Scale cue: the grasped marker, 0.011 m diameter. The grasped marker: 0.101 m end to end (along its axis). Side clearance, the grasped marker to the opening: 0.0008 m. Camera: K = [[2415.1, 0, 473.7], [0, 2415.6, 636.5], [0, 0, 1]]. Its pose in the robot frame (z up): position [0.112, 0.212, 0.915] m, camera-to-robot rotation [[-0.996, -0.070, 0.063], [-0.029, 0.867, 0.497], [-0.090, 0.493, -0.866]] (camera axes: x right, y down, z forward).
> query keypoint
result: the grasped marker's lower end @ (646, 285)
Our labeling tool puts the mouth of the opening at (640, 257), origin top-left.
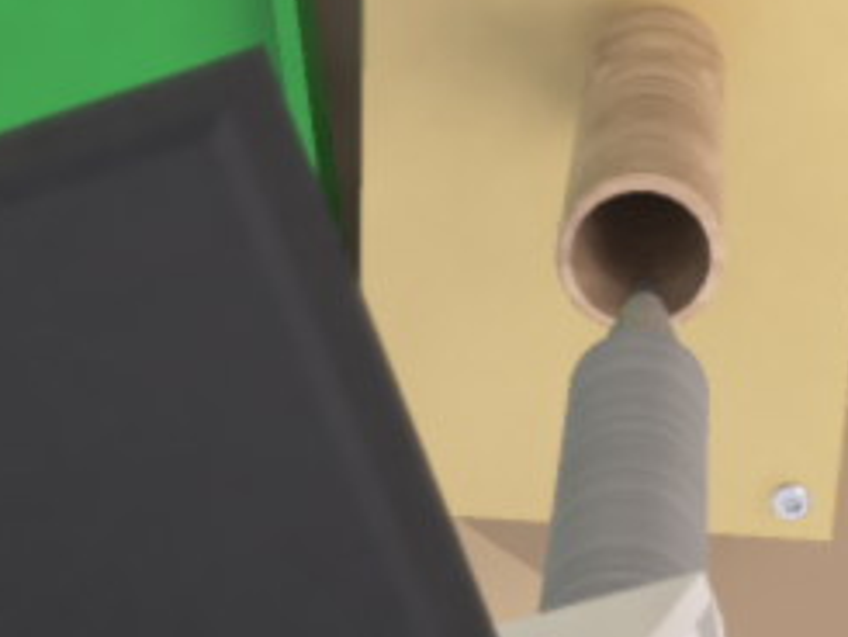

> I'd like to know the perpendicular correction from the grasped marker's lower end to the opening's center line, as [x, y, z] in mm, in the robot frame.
[0.7, 0.2, 0.0]
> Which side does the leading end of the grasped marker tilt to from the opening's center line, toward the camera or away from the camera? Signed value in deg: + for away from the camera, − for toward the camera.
0
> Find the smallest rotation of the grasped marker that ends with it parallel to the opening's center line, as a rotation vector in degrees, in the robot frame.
[0, 0, 0]
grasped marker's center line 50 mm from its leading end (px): (627, 552)
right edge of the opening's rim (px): (710, 262)
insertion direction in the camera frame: [0.09, -0.49, 0.87]
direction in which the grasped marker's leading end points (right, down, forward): [0.09, -0.49, 0.87]
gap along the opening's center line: 7.2 mm
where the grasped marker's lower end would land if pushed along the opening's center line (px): (648, 255)
